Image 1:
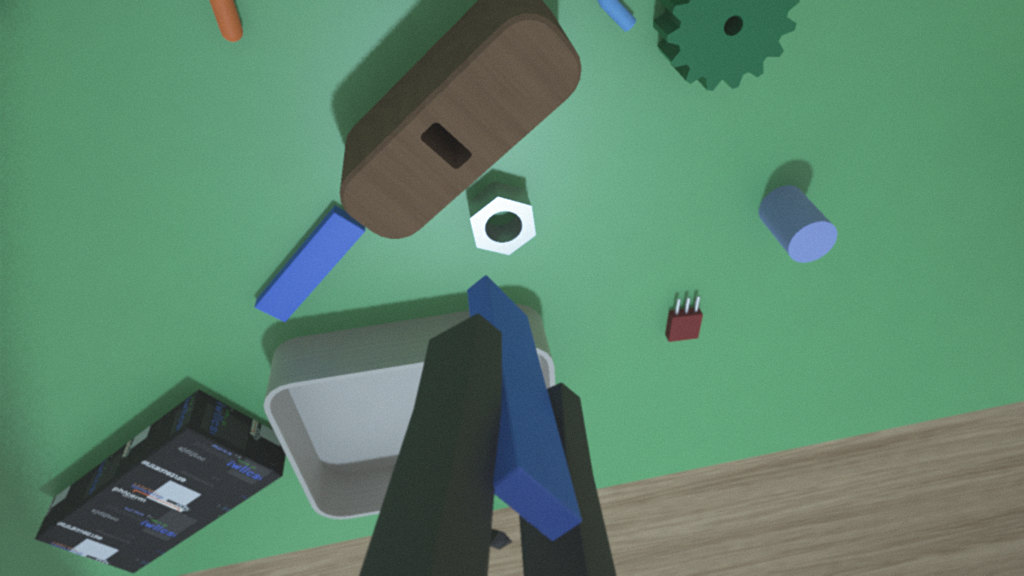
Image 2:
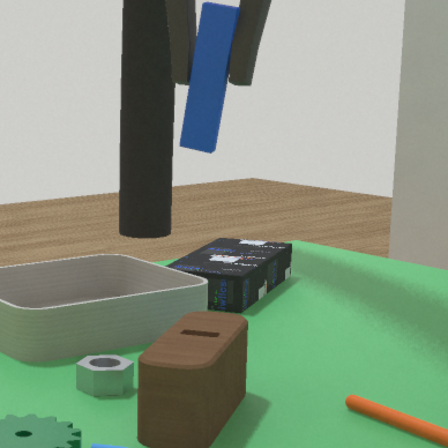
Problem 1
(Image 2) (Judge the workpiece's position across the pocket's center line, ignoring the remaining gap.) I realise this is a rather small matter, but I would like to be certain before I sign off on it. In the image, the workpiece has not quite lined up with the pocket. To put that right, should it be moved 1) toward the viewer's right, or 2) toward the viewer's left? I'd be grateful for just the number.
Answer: 1
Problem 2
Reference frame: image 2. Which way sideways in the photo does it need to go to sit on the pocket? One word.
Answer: right
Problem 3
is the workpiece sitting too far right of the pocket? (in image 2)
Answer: no
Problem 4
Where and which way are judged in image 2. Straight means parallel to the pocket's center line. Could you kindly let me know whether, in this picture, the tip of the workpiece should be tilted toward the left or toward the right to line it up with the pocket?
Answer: The tip should be tilted toward the right.
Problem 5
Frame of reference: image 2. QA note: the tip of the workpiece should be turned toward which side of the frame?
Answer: Right
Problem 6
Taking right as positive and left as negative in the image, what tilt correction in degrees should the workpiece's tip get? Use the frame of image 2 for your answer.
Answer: 8°
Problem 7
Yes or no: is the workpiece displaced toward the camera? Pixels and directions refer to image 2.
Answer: Yes
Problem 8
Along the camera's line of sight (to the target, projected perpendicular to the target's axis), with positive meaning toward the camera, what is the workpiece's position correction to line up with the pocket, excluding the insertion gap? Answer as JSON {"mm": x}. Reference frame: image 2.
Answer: {"mm": -6.4}
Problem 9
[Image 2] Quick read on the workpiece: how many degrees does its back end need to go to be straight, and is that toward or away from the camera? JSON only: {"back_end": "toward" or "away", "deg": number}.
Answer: {"back_end": "away", "deg": 9}
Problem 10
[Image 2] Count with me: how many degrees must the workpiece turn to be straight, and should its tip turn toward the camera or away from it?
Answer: 9 degrees, toward the camera.
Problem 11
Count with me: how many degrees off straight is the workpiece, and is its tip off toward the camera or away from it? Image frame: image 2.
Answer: 9 degrees, away from the camera.
